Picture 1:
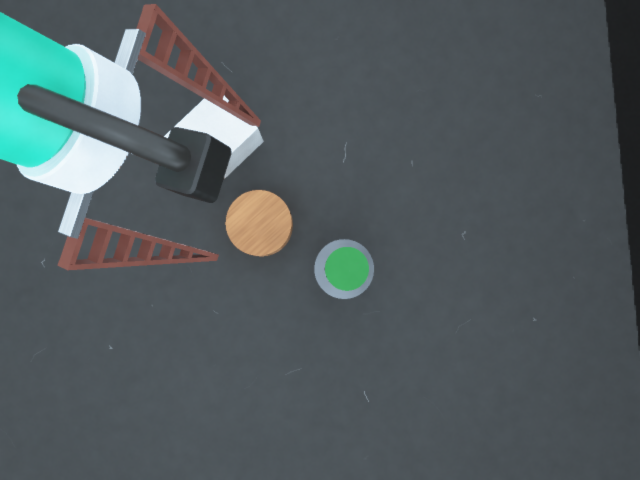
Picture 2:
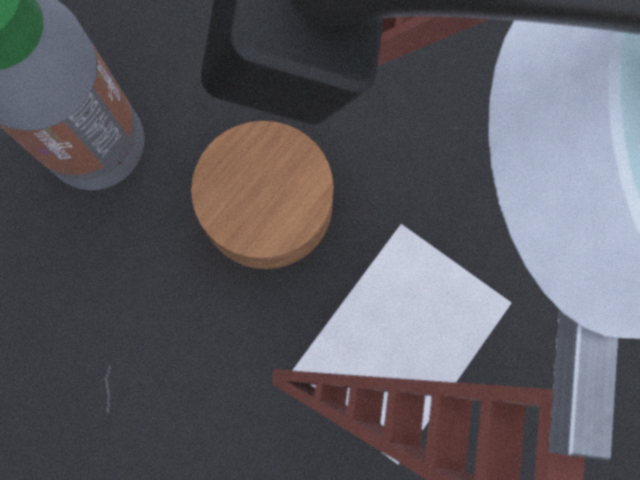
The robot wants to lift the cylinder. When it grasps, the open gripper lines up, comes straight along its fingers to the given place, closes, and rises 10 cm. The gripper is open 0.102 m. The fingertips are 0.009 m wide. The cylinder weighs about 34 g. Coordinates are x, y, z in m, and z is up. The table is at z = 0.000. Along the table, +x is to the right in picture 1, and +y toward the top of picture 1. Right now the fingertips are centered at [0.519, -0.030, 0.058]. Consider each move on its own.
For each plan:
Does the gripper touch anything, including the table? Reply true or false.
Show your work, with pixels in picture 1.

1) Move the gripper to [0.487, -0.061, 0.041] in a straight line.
Path of the gripper's tip: [234, 189] to [198, 230]
Height above the table: 0.058 m to 0.041 m
After 0.029 m, a finger hits the plastic block at [227, 152].
Answer: true

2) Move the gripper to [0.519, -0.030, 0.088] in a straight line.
Path of the gripper's tip: [234, 189] to [228, 182]
Height above the table: 0.058 m to 0.088 m
Nothing is in the way.
Answer: false
